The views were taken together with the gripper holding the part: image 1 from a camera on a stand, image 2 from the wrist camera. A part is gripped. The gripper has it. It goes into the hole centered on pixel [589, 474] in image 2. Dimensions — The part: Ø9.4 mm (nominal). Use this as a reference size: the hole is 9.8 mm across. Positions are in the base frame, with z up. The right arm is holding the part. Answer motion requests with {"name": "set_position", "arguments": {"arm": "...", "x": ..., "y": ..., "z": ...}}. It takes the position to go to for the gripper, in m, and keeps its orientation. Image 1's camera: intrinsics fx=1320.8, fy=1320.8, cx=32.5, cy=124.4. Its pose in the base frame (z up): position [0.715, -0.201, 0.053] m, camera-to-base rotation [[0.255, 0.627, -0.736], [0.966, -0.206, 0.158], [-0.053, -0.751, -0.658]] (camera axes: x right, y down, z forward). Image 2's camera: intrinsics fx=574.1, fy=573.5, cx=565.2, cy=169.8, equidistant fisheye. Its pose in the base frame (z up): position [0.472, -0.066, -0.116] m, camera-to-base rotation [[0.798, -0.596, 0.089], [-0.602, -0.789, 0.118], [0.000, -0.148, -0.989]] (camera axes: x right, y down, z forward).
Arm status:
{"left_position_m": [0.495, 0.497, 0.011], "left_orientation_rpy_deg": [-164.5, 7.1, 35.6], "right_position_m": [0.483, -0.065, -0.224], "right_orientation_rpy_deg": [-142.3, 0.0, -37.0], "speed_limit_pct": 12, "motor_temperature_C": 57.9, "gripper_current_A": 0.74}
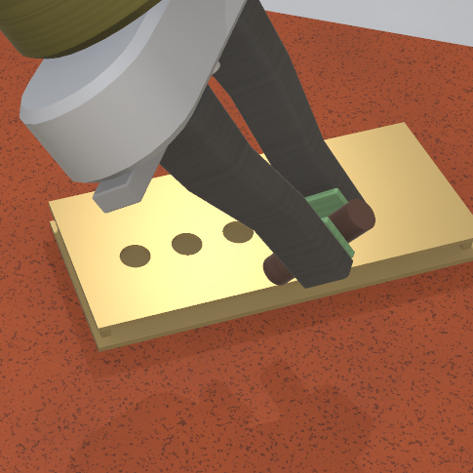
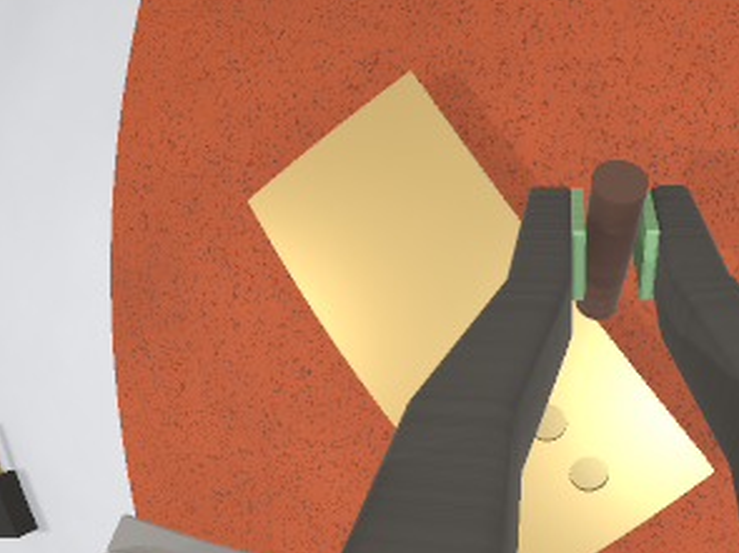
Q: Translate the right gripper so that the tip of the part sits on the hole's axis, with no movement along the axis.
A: {"name": "set_position", "arguments": {"arm": "right", "x": 0.455, "y": -0.100, "z": -0.224}}
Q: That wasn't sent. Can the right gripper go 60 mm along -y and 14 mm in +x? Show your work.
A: Now at [0.483, -0.065, -0.224]
Move by [0.014, -0.060, 0.000]
x: 0.483 + 0.014 = 0.497
y: -0.065 - 0.060 = -0.125
z: -0.224 + 0.000 = -0.224
Final answer: {"name": "set_position", "arguments": {"arm": "right", "x": 0.497, "y": -0.125, "z": -0.224}}
